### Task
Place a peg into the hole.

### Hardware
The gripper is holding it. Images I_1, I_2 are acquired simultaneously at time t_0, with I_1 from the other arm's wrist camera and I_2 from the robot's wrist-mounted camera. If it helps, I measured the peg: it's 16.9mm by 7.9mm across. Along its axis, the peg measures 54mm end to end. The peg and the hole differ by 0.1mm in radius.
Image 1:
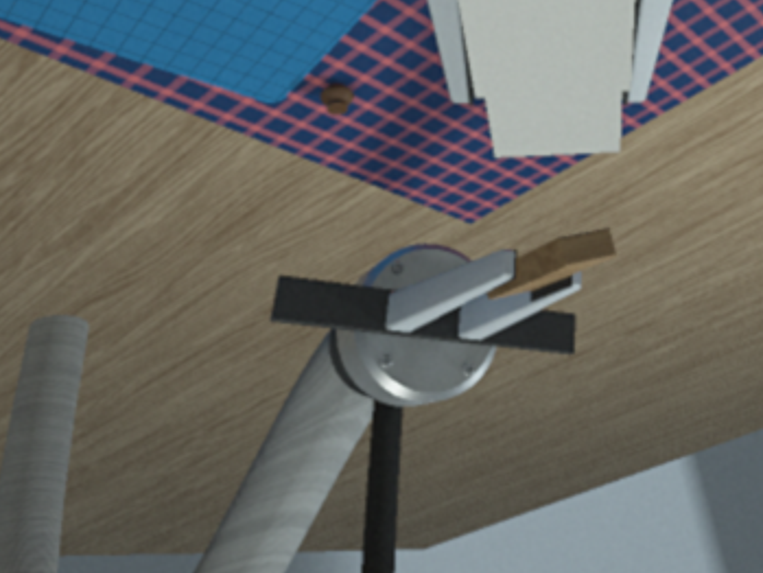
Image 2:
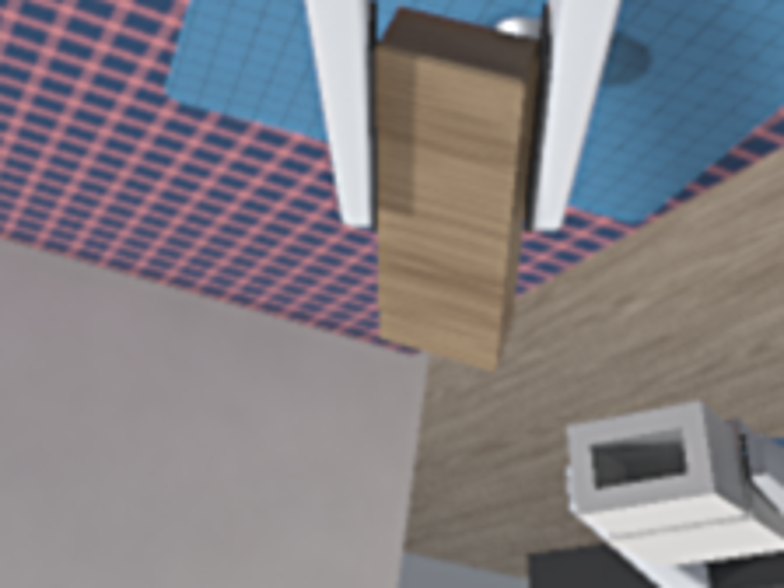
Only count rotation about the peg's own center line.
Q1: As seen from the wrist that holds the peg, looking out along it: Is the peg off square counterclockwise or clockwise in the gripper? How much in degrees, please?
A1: clockwise, 18 degrees
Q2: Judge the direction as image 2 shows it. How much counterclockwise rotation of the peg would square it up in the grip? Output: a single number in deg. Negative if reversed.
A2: 18
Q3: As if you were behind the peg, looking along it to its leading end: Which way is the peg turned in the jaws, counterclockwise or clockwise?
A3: clockwise
